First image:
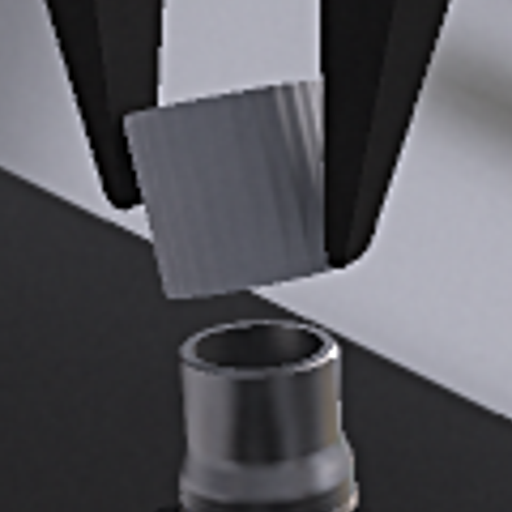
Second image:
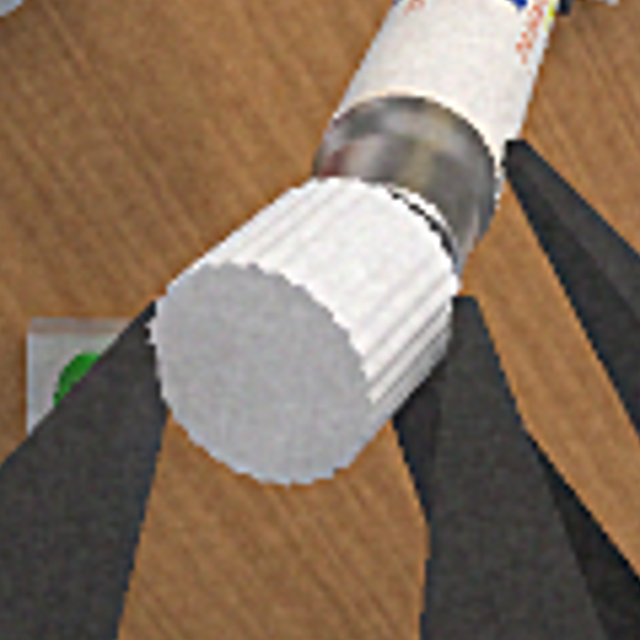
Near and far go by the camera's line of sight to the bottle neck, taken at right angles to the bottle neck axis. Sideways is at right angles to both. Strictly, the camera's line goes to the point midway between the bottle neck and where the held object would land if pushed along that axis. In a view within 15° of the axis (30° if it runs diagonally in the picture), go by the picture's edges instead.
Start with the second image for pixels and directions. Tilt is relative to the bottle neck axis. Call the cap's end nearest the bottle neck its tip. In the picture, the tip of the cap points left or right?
right
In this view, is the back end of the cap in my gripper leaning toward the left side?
Yes
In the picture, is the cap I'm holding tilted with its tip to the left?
No
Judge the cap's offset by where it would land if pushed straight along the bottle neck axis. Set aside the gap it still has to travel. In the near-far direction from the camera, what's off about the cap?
It's too near the camera.
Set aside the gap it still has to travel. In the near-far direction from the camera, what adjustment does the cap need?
Move it farther from the camera.
